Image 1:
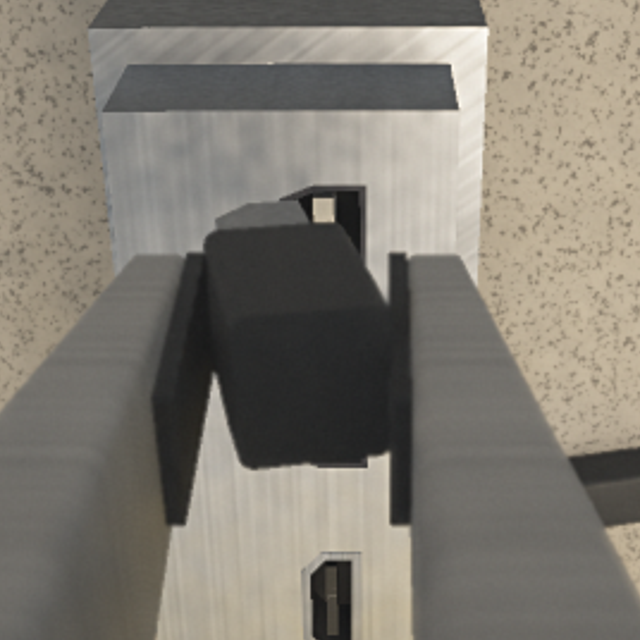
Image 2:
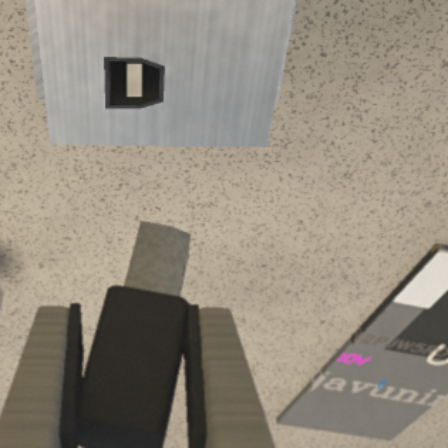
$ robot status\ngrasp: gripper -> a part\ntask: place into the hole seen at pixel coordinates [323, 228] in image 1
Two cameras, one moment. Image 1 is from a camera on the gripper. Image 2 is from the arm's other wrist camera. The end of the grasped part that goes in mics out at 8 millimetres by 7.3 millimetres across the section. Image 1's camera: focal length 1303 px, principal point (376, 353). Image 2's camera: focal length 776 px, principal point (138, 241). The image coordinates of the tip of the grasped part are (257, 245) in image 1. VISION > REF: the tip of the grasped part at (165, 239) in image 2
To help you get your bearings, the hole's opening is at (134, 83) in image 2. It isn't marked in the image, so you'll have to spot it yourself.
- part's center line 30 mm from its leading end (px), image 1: (313, 383)
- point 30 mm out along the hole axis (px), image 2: (131, 228)
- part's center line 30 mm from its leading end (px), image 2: (119, 434)
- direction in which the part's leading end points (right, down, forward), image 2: [0.21, -0.81, 0.55]
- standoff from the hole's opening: 24 mm
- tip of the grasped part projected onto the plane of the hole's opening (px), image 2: (163, 127)
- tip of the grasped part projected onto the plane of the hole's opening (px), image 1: (274, 149)
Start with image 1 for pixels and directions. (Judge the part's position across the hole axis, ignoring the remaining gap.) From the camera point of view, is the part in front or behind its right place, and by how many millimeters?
In front, 8 mm
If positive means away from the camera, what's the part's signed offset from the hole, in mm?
-8 mm
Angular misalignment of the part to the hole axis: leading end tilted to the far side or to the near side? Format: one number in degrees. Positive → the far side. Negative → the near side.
7.4
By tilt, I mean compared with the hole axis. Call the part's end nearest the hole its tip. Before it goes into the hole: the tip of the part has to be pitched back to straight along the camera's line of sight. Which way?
Toward the lens
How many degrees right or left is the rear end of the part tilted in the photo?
10.6° right.
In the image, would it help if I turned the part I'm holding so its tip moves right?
Yes
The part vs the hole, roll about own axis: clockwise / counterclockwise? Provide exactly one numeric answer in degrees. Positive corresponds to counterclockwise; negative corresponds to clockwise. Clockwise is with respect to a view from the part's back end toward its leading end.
0.0
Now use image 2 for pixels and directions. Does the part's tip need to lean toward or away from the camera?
It needs to lean away from the camera.
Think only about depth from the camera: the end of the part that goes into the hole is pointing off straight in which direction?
Toward the camera
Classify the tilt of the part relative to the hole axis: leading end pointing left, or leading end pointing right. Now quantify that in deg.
right, 11.6°
